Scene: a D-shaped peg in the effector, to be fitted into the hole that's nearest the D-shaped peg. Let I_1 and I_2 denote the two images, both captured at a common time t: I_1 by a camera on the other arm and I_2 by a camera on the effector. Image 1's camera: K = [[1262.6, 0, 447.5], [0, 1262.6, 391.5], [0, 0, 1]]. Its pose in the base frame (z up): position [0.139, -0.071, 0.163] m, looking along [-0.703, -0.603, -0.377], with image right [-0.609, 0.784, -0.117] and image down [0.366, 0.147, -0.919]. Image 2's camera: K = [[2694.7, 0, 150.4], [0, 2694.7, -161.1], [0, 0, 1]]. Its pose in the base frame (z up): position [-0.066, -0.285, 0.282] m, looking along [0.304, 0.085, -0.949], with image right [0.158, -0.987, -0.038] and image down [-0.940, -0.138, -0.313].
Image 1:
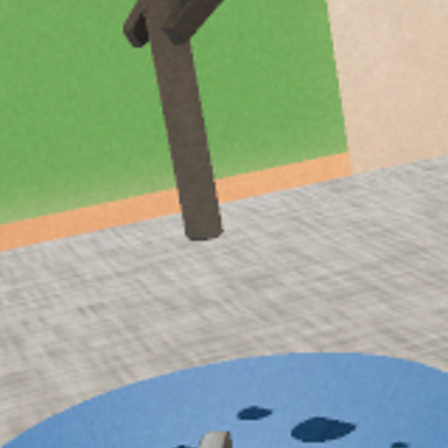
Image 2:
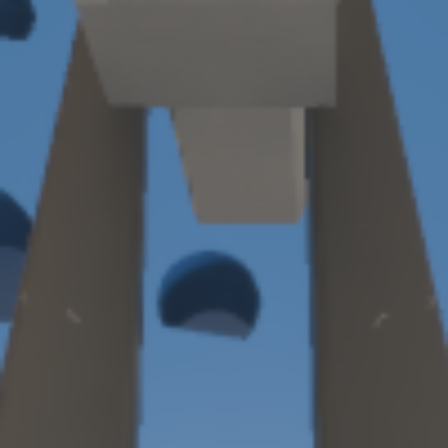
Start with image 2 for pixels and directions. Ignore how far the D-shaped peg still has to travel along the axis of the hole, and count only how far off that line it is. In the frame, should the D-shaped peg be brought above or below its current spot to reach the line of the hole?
Below
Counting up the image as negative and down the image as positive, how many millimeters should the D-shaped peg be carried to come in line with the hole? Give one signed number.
+1 mm
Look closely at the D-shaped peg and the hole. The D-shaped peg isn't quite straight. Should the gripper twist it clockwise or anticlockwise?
clockwise
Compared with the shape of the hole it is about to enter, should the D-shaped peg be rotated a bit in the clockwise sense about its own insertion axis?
Yes
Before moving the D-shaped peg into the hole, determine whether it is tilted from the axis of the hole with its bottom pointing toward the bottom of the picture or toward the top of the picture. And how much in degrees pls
0°
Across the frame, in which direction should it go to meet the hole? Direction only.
left
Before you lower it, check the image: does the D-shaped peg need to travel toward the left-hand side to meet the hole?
Yes
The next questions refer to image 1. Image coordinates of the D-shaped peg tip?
(205, 236)
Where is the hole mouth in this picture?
(255, 412)
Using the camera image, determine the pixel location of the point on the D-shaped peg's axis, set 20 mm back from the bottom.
(188, 143)
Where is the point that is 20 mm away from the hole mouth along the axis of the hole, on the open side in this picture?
(239, 329)
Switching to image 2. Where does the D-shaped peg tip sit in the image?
(249, 193)
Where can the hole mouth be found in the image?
(208, 301)
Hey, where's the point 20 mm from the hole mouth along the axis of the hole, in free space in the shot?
(204, 262)
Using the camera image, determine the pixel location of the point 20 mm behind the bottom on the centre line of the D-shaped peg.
(240, 131)
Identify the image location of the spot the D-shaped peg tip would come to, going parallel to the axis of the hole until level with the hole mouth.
(250, 286)
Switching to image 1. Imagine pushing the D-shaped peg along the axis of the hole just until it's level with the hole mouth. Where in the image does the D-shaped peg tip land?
(239, 413)
